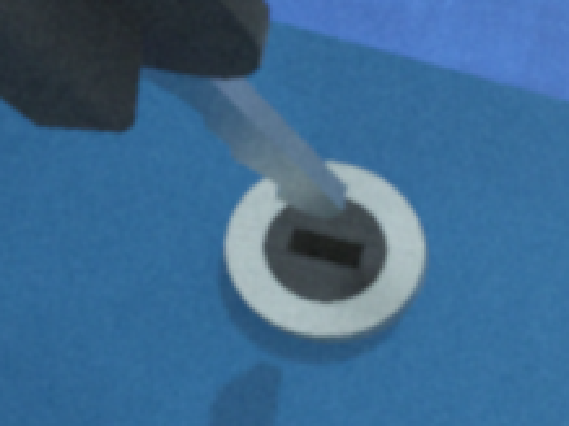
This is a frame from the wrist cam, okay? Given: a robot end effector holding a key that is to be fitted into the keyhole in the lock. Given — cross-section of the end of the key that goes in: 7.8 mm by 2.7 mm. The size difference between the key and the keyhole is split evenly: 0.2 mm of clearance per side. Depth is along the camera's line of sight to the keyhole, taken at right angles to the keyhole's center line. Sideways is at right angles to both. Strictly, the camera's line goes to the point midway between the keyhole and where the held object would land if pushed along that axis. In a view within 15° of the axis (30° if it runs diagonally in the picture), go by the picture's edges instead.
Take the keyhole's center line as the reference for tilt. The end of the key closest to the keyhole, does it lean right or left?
It leans right.
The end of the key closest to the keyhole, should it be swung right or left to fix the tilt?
It should be swung left.
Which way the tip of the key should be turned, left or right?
It should be turned to the left.
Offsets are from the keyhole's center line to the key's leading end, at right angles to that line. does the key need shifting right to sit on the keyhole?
no
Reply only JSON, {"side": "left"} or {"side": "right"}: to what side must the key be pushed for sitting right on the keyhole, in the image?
{"side": "left"}
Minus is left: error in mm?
2.3 mm
